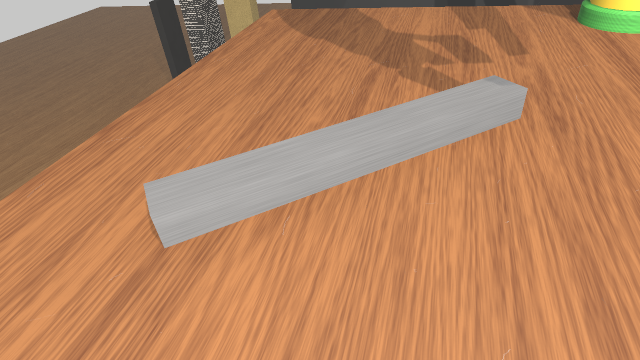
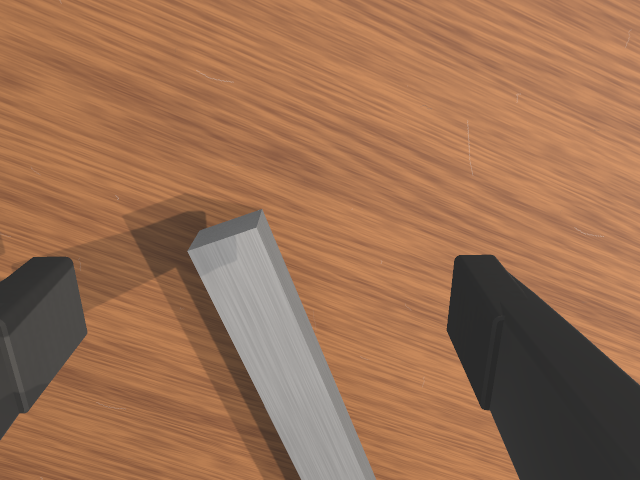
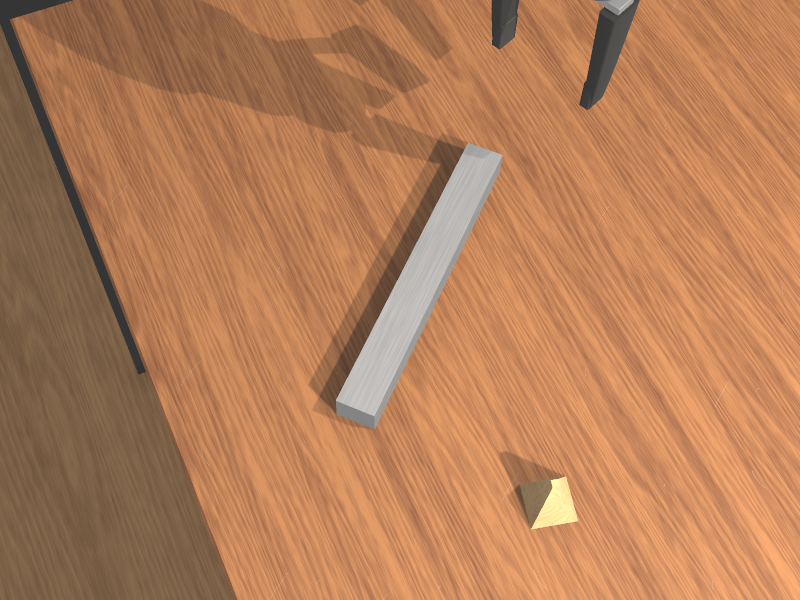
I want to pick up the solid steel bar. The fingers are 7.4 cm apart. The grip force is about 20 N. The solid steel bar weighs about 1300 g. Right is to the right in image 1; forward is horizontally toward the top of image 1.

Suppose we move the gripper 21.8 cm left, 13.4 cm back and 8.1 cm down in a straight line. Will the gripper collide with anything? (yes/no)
no
